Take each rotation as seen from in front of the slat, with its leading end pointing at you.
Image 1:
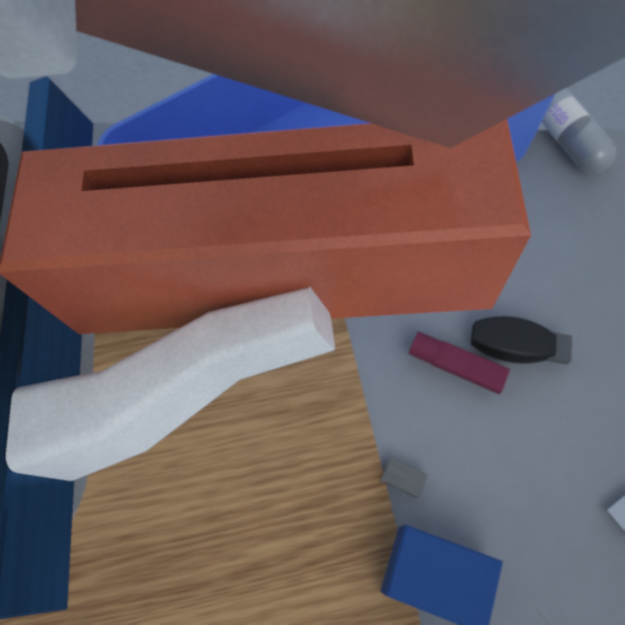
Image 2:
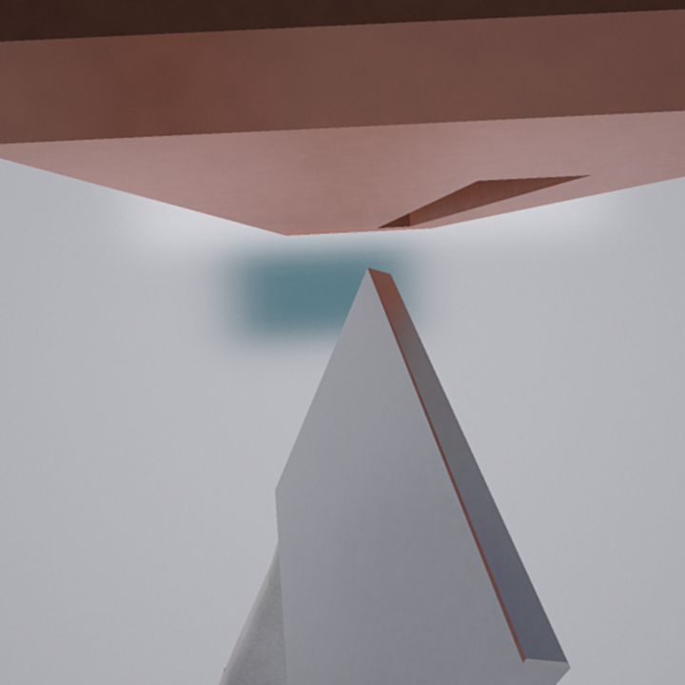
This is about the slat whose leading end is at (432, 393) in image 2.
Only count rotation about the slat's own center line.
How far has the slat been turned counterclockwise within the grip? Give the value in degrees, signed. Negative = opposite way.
15
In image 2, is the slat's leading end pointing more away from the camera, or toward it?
Toward
